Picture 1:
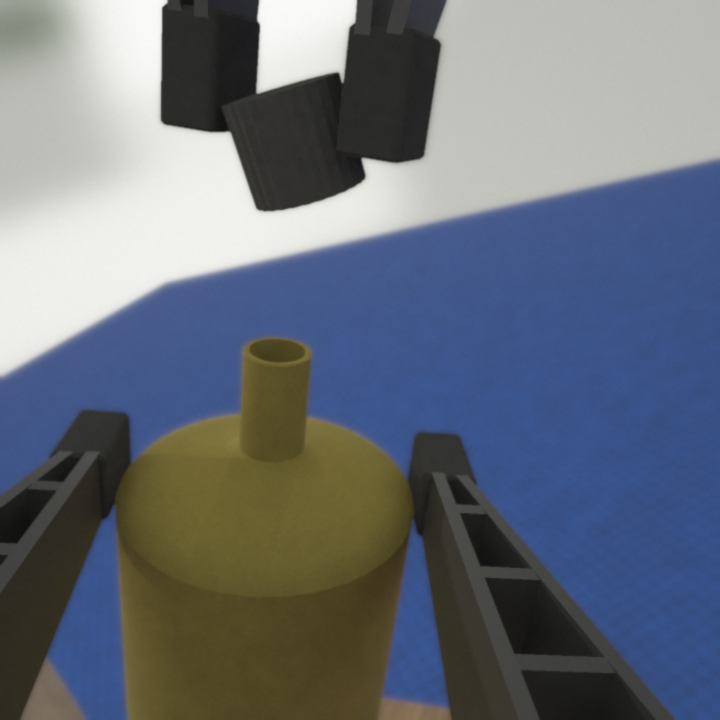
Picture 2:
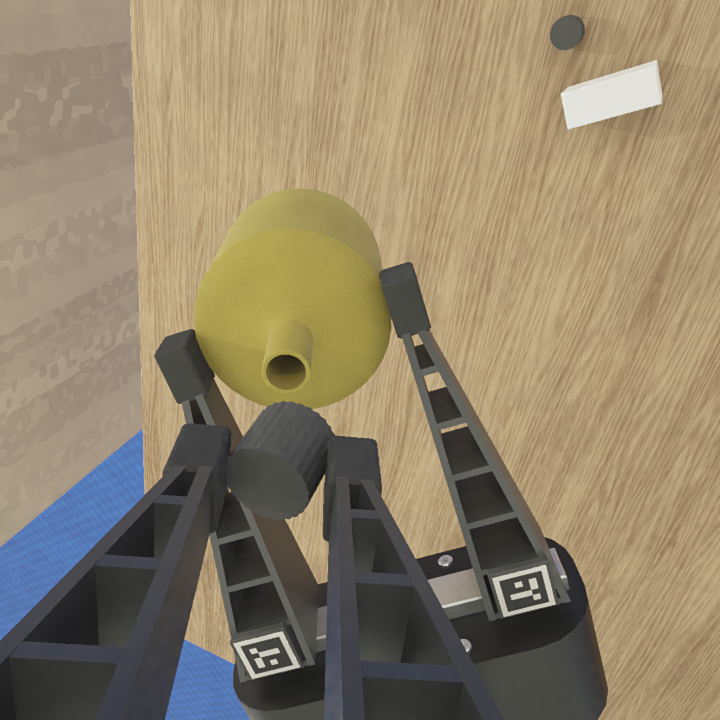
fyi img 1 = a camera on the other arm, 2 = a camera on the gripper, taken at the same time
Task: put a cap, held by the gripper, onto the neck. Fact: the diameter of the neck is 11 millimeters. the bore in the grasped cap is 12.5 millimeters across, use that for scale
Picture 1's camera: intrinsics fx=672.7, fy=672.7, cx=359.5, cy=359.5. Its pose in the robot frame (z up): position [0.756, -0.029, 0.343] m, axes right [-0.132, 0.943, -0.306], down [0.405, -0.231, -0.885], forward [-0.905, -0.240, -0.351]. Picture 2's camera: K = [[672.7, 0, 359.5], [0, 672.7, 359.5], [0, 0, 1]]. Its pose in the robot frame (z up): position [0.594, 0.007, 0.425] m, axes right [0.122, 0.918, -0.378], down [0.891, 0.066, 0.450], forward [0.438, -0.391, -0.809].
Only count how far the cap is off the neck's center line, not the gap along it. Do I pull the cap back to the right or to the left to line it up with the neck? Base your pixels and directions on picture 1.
left

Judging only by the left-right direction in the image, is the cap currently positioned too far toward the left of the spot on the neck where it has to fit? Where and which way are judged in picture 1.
No

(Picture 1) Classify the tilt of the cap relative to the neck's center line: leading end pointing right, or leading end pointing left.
Right

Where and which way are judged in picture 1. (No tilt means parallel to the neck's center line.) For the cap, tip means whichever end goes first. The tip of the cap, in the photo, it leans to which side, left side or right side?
right

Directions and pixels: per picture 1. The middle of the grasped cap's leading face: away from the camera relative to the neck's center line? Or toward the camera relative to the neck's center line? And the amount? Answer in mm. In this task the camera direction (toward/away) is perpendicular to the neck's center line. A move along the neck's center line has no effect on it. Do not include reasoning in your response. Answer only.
Toward, 1.8 mm
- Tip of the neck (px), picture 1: (277, 350)
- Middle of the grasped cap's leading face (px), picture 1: (310, 192)
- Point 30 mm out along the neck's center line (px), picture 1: (289, 156)
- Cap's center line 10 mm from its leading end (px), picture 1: (289, 119)
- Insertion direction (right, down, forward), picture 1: [-0.10, 0.90, 0.42]
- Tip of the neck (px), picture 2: (286, 372)
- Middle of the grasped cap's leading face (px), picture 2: (296, 436)
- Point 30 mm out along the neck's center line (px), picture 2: (274, 446)
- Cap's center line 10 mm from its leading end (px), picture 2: (275, 470)
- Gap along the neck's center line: 25.7 mm
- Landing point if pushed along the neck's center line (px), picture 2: (303, 374)
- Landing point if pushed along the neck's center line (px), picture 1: (298, 356)
